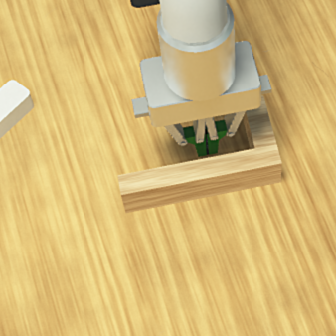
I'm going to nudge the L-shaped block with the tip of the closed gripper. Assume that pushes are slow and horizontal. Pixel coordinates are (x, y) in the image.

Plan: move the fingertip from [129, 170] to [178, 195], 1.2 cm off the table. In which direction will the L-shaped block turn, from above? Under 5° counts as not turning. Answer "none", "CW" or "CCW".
CCW
